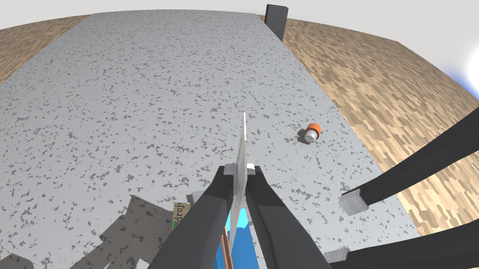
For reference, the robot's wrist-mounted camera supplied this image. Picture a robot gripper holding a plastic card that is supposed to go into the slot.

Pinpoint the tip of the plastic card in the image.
(230, 225)
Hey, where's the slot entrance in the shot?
(225, 239)
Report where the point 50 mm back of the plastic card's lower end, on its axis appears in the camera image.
(237, 184)
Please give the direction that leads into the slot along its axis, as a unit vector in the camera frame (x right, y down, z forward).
[-0.11, 0.78, 0.62]
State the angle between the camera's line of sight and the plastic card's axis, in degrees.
31 degrees
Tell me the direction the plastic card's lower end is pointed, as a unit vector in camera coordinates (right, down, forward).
[-0.12, 0.78, 0.62]
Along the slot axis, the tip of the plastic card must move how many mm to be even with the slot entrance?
9.4 mm
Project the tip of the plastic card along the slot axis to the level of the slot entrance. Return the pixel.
(229, 230)
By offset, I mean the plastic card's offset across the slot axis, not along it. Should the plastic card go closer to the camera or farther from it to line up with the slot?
Closer
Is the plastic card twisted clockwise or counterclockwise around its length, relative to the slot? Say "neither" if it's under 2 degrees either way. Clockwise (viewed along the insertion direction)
clockwise
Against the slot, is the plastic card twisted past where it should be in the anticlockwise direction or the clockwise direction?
clockwise
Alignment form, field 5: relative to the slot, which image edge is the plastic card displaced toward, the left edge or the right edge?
Right edge
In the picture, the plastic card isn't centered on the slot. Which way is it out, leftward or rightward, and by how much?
Rightward, 2.1 mm
